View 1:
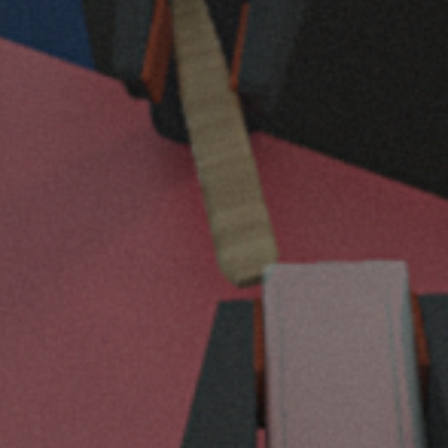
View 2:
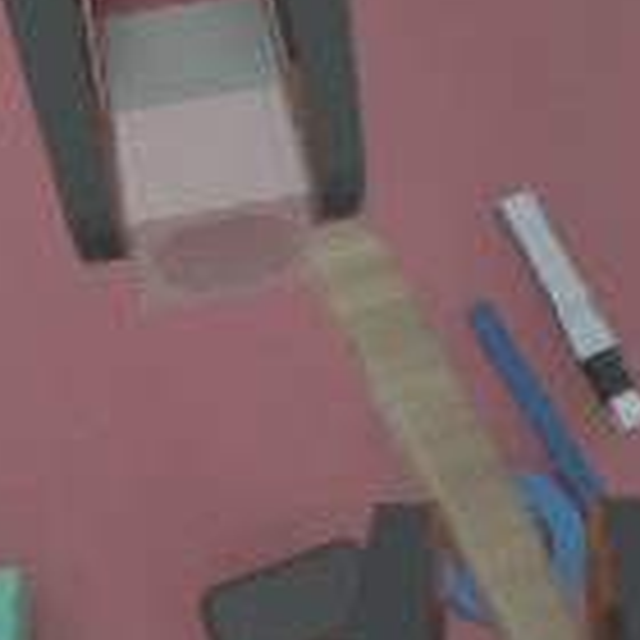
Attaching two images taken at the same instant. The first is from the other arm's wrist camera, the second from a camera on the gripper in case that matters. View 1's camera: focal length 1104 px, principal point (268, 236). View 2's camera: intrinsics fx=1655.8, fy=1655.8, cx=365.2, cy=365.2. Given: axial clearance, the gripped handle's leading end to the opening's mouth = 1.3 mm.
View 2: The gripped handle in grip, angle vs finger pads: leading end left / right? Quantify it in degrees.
left, 22°
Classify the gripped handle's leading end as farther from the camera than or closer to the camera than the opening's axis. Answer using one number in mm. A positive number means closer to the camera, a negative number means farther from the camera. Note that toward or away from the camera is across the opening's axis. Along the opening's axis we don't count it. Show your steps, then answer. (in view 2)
View 2: leading end at (333, 232), opening at (227, 253)
View 1: leading end at (253, 281), opening at (333, 291)
Let g be the gap along the axis, d the offset away from view 2's camera, and s the offset to the right in view 2
s ≈ 13.1 mm
In view 2 it looks 0.0 mm out along the axis: 0.76 g + 0.65 d - 0.03 s = 0.0
In view 1 it looks 2.5 mm out along the axis: 0.83 g - 0.55 d + 0.07 s = 2.5
Solving: g = 1.3 mm, d = -0.9 mm
=> 0.9
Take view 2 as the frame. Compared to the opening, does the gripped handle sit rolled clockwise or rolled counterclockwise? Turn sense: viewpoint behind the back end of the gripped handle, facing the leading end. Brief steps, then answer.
Across its leading end, its midline runs from (309, 237) to (356, 227)
Matched to the opening, that would run from (309, 240) to (356, 224)
So it's rolled about 9° clockwise
=> clockwise
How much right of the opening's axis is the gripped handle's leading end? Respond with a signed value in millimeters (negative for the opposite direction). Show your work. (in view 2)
Leading end at (333, 232), opening at (227, 253)
Gap along the axis ≈ 1.3 mm
Pushed straight in, it lands at (331, 224)
Its miss has a component of 107.2 px right
Scale that way ≈ 8.16 px/mm
Offset = 107.2 / 8.16 = 13.1 mm
=> 13.1
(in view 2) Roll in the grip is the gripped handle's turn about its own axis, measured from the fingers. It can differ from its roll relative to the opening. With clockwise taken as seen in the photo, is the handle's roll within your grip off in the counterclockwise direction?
No
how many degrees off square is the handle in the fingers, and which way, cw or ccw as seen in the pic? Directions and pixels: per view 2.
9° cw
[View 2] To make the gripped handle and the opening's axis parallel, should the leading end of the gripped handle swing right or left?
right
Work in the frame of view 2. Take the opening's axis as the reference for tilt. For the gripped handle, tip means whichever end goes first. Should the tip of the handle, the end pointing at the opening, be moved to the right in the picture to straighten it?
Yes
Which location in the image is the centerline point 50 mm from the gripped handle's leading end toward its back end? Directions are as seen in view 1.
(202, 71)
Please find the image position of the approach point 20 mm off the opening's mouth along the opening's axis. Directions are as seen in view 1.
(326, 196)
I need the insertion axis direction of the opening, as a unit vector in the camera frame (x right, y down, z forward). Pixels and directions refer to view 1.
[0.02, 0.80, -0.59]
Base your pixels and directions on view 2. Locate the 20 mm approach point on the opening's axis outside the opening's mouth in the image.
(253, 382)
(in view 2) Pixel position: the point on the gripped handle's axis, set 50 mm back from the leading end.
(506, 566)
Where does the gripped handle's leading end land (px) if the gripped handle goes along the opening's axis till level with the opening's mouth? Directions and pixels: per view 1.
(253, 288)
